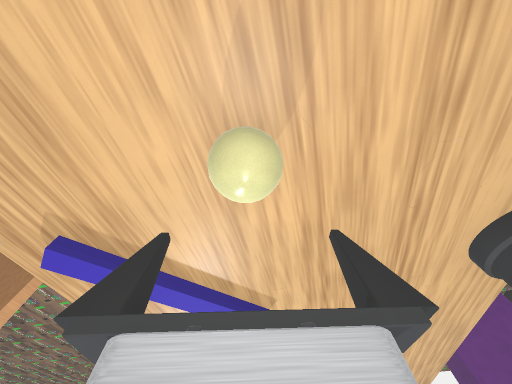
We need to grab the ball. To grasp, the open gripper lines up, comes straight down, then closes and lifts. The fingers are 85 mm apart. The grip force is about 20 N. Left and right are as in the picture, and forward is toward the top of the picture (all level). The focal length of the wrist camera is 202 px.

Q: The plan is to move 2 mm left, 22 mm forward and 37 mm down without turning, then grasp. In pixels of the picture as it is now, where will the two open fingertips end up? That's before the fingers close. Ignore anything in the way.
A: (177, 166) and (313, 165)

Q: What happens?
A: It's held firmly, and lifts cleanly.

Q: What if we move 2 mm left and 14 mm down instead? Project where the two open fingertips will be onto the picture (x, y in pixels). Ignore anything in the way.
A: (173, 218) and (318, 215)

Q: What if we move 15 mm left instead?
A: (140, 236) and (302, 233)
